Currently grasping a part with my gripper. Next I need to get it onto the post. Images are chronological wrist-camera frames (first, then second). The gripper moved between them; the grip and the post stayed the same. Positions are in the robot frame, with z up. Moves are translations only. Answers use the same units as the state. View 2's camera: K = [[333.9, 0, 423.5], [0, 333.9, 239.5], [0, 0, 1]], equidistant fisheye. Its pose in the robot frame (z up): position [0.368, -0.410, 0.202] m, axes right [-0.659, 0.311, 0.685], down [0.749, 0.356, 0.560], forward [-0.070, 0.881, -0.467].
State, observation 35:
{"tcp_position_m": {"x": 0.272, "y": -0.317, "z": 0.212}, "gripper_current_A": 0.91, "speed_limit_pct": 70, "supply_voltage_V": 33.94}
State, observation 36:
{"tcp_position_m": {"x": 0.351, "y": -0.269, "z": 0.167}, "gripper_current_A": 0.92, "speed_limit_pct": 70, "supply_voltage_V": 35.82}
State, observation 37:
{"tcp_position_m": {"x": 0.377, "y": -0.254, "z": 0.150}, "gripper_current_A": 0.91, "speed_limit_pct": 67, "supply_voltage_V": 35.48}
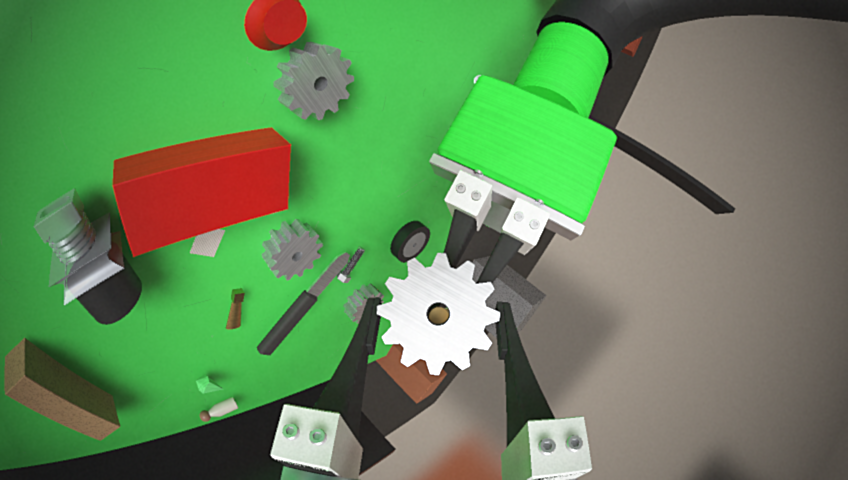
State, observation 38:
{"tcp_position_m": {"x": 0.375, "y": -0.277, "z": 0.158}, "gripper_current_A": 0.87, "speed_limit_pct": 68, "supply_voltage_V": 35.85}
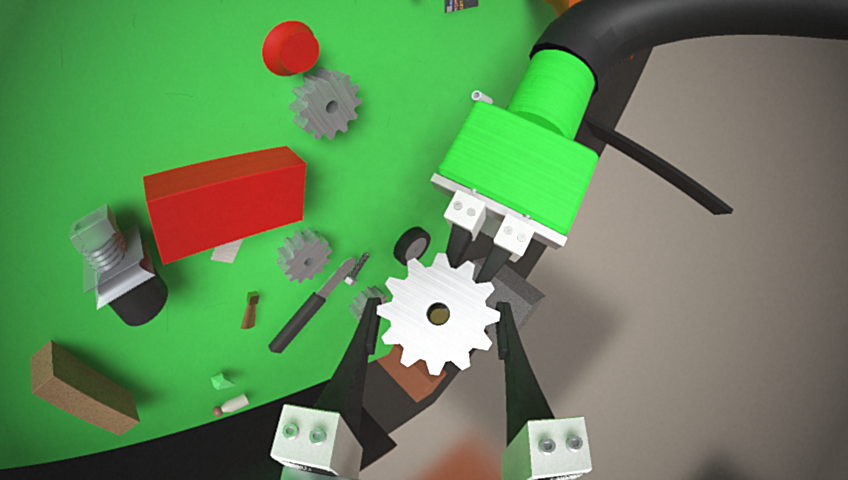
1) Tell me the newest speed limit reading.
68%
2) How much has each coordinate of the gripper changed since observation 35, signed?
{"x": 0.103, "y": 0.040, "z": -0.054}
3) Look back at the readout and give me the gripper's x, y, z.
{"x": 0.375, "y": -0.277, "z": 0.158}
